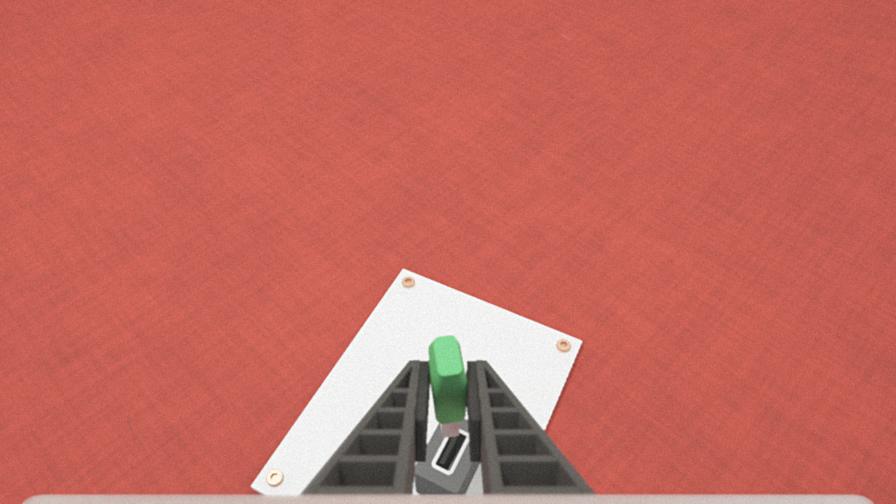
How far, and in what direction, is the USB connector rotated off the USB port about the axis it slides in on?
35.2 degrees counterclockwise
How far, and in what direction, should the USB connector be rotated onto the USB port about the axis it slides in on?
35.2 degrees clockwise
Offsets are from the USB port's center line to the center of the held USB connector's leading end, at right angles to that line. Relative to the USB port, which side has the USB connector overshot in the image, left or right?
Left
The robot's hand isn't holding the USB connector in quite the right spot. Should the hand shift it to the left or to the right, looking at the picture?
It should shift it to the right.
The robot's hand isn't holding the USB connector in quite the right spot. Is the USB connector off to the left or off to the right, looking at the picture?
It's off to the left.
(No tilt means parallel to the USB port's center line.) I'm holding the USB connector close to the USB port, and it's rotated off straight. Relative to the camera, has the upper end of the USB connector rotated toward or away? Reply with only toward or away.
toward
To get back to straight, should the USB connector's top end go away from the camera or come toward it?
Away
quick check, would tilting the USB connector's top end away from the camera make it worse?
no
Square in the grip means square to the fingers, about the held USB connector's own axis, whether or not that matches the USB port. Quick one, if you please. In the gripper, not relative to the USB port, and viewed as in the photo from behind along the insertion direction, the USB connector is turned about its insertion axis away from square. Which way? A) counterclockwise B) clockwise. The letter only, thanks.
A
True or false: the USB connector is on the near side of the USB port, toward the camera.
True
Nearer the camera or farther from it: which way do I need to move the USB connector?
Farther from it.
